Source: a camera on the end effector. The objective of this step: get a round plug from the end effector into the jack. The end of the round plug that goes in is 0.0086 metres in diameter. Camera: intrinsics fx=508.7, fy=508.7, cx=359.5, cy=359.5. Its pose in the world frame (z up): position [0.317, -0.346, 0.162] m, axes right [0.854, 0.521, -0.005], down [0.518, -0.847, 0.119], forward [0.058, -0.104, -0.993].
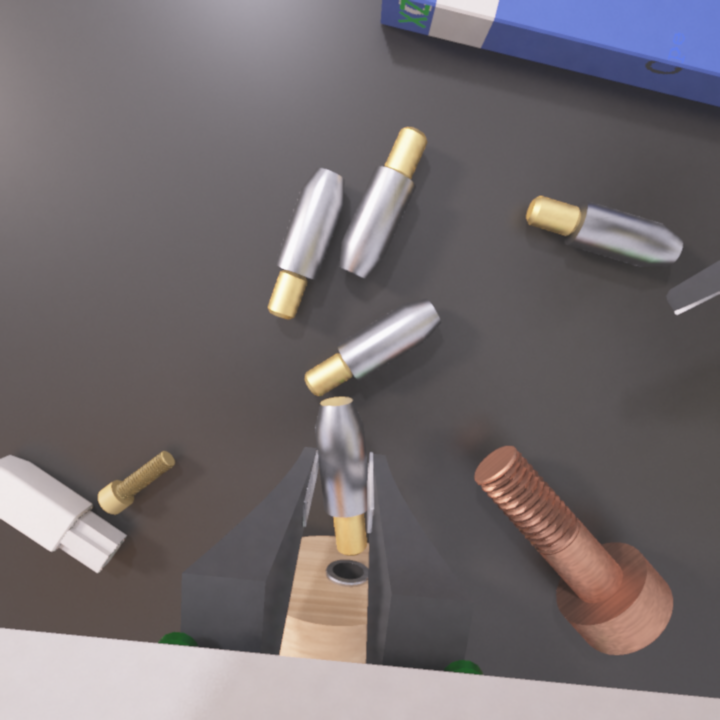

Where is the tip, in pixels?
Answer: (352, 550)

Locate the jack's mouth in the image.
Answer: (348, 570)

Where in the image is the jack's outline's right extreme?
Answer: (363, 572)

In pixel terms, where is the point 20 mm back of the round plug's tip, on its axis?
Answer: (345, 485)

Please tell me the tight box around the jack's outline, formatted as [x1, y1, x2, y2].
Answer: [332, 562, 363, 579]

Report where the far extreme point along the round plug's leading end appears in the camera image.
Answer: (352, 544)

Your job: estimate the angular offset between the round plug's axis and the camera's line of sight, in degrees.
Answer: 58

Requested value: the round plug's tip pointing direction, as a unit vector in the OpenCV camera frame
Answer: [0.09, 0.98, 0.20]

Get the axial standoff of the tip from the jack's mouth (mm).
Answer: 5.6

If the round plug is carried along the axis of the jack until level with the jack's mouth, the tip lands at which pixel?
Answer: (350, 568)

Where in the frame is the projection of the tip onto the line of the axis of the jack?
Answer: (350, 552)

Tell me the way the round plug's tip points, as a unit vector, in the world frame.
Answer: [0.60, -0.80, -0.08]

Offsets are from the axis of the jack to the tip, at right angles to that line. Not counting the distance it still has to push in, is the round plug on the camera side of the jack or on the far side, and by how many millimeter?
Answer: On the far side, 1.4 mm.

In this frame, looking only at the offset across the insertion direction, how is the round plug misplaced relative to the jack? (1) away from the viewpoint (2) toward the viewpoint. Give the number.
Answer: 1

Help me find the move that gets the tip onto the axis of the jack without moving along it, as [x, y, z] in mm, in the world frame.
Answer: [-0.6, -0.3, 1.4]

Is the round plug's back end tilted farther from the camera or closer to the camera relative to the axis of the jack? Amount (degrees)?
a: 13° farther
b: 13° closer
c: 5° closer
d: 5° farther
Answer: c

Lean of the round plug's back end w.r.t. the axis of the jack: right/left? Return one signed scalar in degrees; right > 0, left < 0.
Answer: -11

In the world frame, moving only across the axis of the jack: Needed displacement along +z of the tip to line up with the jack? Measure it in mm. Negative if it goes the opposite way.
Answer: 1.4
